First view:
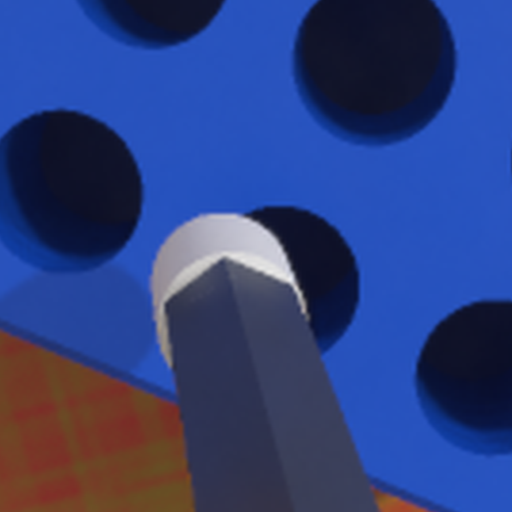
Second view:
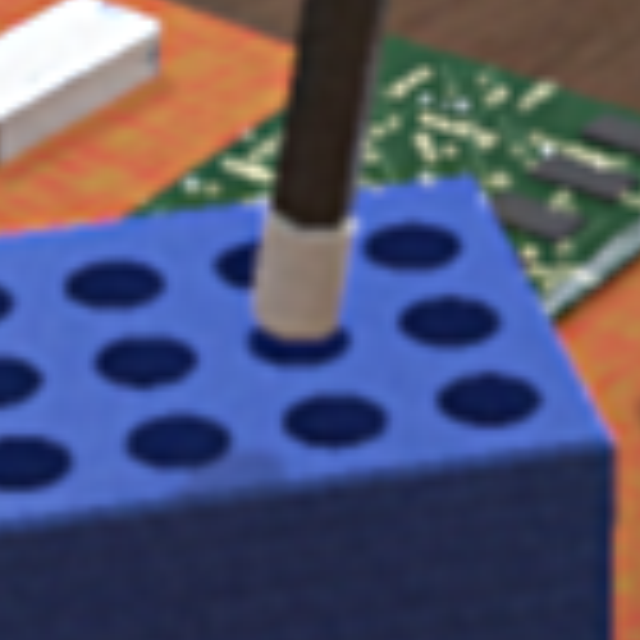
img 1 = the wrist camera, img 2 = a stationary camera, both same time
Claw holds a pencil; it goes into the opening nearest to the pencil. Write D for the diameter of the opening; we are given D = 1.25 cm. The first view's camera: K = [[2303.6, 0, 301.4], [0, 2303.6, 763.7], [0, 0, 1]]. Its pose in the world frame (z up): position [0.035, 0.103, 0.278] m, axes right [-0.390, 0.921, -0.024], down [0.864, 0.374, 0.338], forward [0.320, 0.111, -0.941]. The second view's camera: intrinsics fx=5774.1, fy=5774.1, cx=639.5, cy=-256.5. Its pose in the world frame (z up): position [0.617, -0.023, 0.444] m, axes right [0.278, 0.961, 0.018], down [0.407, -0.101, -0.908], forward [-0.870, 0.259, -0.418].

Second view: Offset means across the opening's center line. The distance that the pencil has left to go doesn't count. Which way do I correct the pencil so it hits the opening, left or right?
right
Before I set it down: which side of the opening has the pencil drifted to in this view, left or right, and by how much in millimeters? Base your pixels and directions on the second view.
Left, 5 millimeters
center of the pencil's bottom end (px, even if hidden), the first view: [220, 280]
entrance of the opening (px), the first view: [280, 286]
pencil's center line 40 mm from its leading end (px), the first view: [262, 441]
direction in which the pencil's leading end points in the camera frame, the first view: [-0.09, -0.42, 0.90]
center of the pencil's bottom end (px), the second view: [294, 321]
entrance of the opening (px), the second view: [334, 420]
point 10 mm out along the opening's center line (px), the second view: [334, 345]
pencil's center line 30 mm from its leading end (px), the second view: [331, 91]
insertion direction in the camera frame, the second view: [-0.02, 0.91, 0.42]
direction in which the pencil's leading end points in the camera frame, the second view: [-0.16, 0.90, 0.41]
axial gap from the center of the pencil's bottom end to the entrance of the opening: 13 mm
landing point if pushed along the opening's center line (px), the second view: [295, 423]
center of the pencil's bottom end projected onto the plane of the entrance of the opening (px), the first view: [230, 256]
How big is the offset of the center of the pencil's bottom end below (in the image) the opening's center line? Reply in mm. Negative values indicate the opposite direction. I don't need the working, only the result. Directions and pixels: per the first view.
-2
